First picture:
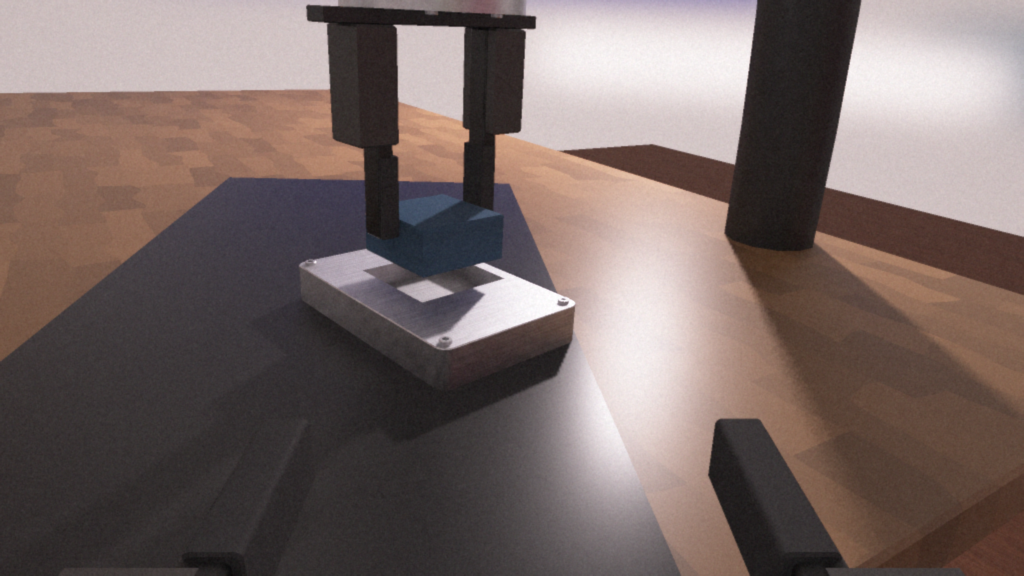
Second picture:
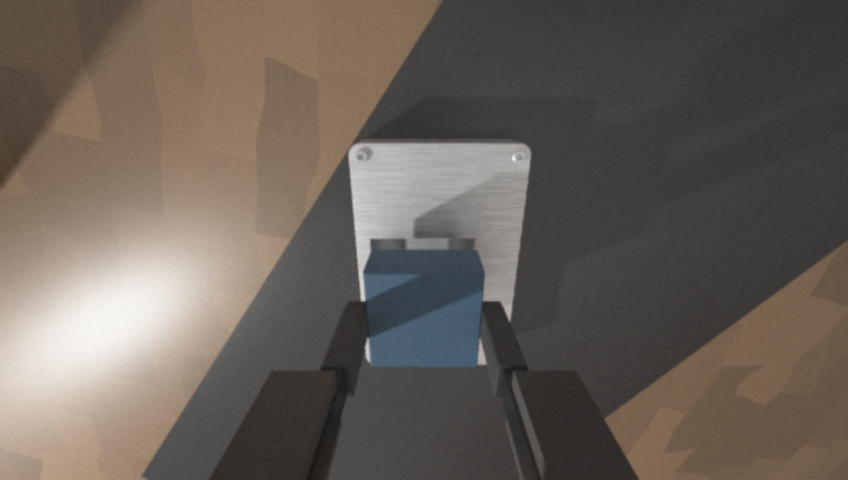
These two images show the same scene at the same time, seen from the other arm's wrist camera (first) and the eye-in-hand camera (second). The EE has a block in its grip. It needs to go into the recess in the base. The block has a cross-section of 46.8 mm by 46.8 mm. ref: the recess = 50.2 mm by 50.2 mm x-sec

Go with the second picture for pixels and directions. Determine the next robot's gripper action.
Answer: It's lined up and straight, so guide it straight in.

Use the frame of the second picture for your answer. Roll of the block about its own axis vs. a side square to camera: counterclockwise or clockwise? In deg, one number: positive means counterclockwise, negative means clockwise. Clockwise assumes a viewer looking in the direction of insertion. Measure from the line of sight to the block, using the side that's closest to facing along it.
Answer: 1
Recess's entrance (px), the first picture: (433, 274)
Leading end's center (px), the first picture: (433, 254)
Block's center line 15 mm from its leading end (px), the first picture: (434, 225)
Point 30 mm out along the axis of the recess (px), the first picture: (434, 215)
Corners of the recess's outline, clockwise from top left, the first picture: (362, 270), (443, 251), (505, 278), (422, 302)
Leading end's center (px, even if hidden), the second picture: (424, 294)
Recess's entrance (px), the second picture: (422, 284)
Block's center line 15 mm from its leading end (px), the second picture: (424, 313)
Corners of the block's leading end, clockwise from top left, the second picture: (373, 250), (475, 250), (469, 333), (378, 332)
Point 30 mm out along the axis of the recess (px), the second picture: (422, 321)
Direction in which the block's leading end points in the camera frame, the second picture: [0.01, -0.38, 0.92]
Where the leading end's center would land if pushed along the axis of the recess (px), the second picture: (424, 282)
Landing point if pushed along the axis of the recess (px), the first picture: (433, 275)
